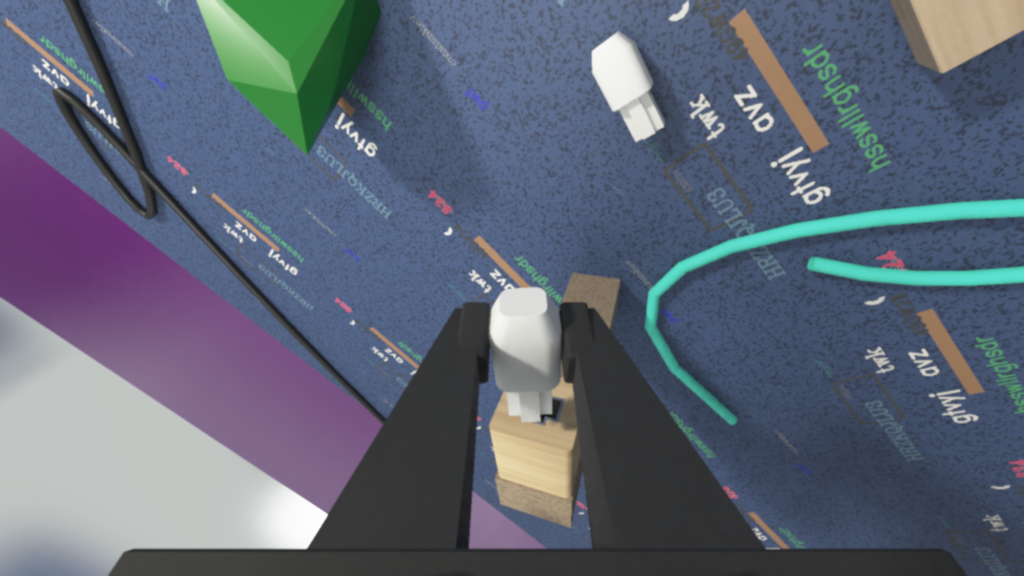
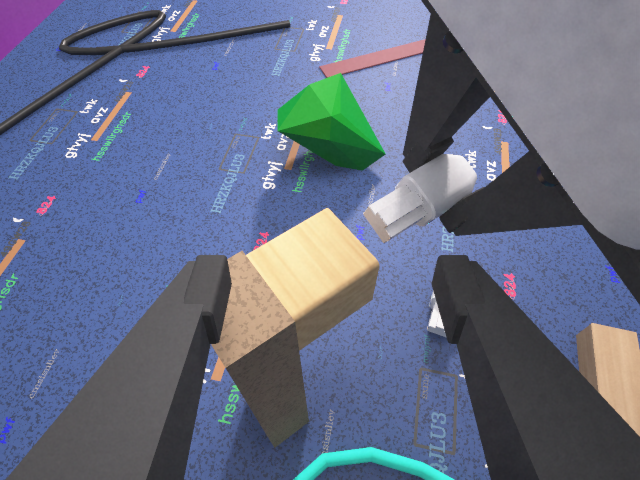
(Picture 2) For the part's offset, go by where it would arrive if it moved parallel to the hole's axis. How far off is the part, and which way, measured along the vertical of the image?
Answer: 3.5 mm toward the top

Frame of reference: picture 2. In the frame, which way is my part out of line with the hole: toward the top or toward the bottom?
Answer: top

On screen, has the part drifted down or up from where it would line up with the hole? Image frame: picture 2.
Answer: Up

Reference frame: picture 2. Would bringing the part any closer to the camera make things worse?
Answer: Yes
